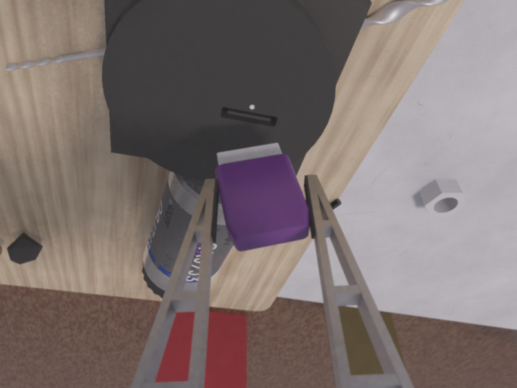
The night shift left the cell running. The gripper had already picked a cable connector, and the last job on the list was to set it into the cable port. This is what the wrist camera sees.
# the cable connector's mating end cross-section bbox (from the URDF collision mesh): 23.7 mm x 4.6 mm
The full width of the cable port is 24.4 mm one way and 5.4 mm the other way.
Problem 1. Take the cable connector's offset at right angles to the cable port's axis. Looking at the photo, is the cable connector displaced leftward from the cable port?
Yes
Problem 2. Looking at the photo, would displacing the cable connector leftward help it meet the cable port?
No
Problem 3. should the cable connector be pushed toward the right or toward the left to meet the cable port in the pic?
toward the right
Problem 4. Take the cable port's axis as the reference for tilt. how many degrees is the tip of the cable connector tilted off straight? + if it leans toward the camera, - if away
+2°
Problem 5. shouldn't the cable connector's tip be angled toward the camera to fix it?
no
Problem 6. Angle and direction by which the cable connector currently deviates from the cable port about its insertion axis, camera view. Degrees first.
16° counterclockwise
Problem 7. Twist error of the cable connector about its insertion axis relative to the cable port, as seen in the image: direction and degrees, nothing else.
counterclockwise 16°
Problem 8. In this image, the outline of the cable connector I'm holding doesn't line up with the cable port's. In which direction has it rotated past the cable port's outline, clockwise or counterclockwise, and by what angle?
Counterclockwise, 16°.
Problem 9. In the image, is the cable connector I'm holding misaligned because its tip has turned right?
No
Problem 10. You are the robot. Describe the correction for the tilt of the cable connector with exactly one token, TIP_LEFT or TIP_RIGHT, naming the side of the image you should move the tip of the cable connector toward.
TIP_RIGHT
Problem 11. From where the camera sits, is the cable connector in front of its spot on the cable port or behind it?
in front
